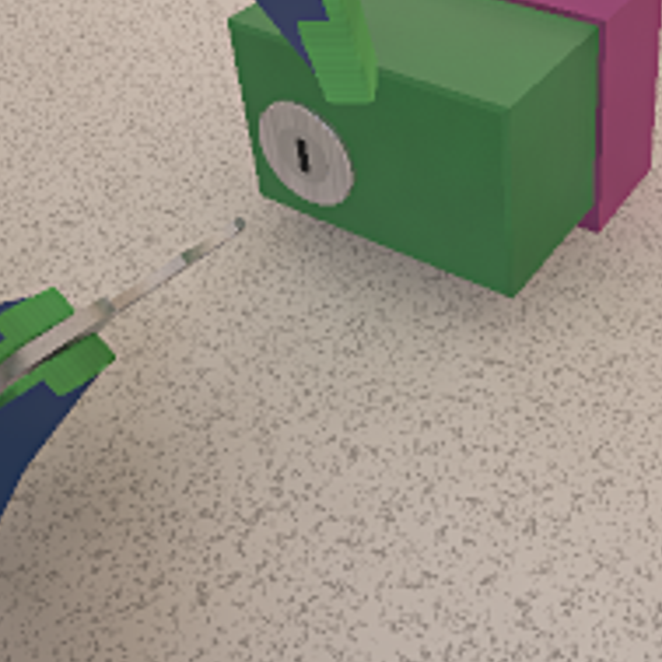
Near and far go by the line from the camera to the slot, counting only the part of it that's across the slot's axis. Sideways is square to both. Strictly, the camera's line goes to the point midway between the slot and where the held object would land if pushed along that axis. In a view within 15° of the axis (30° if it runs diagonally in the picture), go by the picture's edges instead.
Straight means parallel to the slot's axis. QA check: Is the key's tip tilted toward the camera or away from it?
The tip is tilted 5° toward the camera.
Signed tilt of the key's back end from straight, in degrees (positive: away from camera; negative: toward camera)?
+5°
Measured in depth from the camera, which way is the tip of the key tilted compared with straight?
Toward the camera
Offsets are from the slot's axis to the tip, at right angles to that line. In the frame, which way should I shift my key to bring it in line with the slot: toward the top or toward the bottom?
top
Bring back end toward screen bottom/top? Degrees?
Toward screen bottom, 4°
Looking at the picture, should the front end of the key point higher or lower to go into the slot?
higher
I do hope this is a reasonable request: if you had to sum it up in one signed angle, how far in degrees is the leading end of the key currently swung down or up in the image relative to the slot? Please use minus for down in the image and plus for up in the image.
-4°
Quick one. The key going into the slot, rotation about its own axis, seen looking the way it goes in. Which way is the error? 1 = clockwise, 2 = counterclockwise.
1
